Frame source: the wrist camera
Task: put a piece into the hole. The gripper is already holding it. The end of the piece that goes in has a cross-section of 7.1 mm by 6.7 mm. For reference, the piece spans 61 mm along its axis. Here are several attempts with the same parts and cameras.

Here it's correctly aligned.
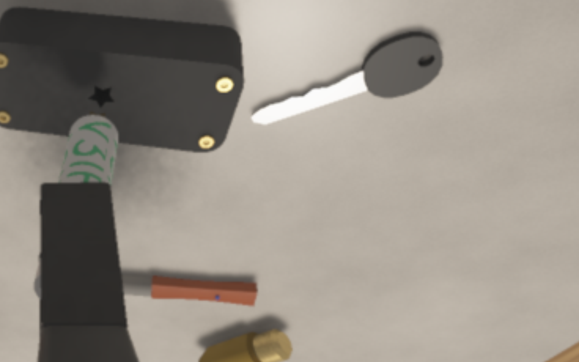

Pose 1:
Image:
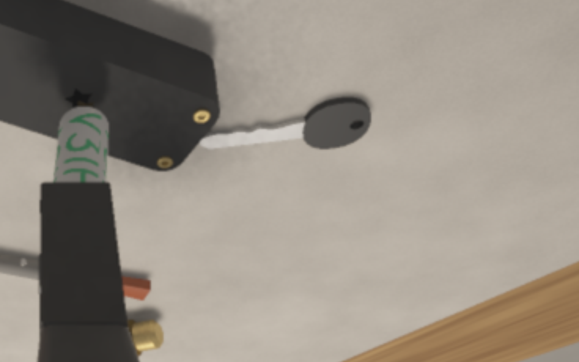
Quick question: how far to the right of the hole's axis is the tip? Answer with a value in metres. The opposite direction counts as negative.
0.0020

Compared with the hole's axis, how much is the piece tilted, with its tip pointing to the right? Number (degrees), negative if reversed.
0

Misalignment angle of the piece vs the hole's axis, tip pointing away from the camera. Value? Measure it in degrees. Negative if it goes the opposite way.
0
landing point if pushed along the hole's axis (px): (85, 104)
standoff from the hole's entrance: 0.0022 m
